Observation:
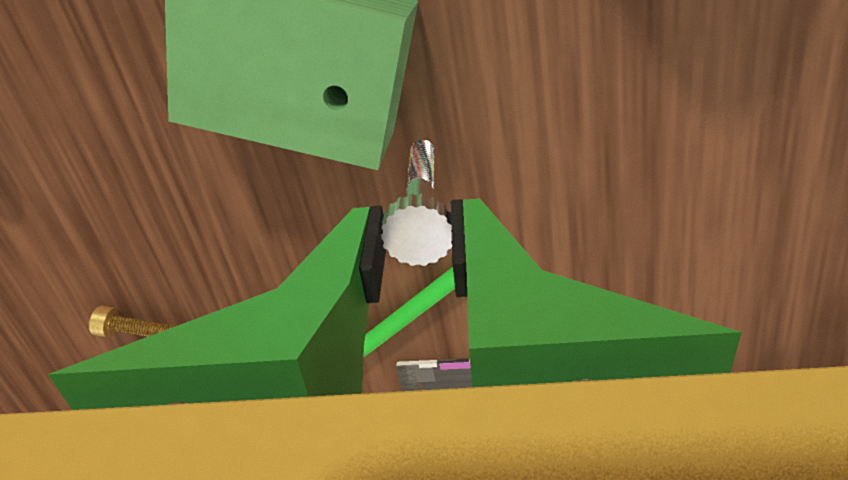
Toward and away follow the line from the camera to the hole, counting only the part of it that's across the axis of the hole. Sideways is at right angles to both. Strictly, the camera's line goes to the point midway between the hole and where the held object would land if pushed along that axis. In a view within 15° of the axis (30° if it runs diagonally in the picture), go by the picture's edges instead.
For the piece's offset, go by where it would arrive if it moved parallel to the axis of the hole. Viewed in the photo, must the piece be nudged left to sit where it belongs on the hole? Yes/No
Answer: Yes

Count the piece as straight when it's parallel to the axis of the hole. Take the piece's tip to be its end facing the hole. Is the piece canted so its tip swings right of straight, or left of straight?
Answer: Left

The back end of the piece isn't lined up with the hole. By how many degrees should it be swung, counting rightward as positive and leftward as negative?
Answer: -6°

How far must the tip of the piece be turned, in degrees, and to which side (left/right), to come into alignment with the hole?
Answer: 6 degrees, right
